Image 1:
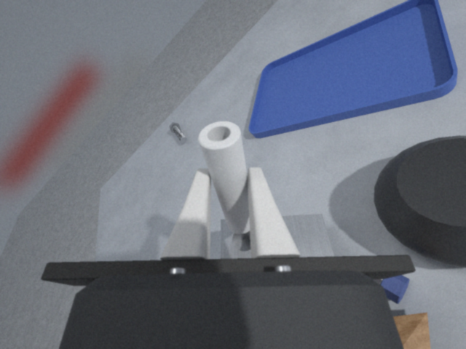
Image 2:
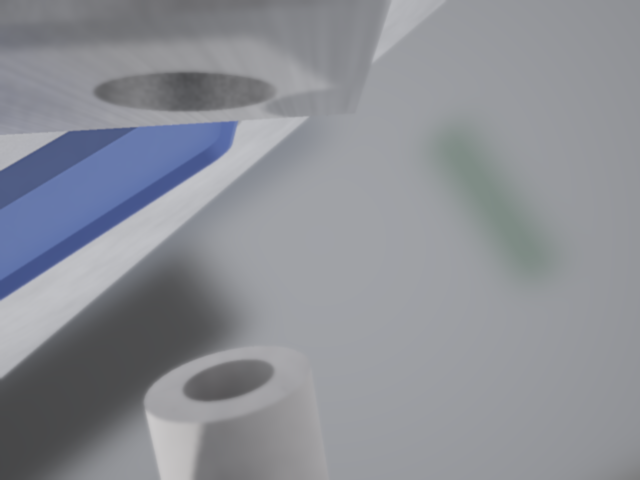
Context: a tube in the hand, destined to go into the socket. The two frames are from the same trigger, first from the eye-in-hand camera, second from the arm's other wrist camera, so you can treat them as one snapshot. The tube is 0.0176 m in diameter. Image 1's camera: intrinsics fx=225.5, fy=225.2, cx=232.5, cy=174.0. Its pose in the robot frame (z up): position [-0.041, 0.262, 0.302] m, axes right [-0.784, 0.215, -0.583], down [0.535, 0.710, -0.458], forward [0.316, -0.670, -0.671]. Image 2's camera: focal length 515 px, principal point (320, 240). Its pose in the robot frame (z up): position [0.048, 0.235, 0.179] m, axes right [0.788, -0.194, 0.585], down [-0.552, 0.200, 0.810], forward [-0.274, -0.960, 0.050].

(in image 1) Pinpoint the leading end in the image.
(240, 221)

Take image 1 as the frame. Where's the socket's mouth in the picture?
(244, 239)

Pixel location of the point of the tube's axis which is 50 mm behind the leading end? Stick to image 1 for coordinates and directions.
(227, 169)

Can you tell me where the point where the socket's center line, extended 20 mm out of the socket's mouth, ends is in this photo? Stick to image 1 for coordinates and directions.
(243, 228)

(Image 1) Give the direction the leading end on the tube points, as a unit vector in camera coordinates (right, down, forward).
[0.15, 0.65, 0.74]

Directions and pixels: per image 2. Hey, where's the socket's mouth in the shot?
(189, 94)

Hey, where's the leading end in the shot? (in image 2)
(229, 378)

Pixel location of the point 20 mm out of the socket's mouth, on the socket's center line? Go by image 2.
(203, 291)

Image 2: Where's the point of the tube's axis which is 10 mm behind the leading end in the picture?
(245, 462)

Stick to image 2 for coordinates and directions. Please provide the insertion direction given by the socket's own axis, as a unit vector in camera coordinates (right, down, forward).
[-0.06, -1.00, -0.07]

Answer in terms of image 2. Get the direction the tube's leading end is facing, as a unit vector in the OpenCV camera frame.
[-0.15, -0.97, -0.17]

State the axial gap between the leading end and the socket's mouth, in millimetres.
29.8 mm

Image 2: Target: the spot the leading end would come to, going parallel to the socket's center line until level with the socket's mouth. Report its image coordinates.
(208, 96)

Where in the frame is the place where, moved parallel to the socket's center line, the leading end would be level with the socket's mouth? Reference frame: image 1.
(241, 237)

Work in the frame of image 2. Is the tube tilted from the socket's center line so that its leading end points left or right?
left

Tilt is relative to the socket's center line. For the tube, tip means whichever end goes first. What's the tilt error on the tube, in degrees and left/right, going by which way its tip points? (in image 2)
6° left

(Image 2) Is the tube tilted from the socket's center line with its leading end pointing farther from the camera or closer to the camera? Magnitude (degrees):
closer, 5 degrees

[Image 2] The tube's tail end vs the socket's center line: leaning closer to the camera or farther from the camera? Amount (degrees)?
farther, 5 degrees

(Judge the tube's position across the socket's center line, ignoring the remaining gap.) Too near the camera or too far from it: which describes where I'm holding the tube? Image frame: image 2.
Too far from it.

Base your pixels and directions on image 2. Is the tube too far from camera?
Yes

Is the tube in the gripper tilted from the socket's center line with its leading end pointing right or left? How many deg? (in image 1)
right, 5 degrees

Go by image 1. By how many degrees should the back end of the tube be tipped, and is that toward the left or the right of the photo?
5°, toward the right.
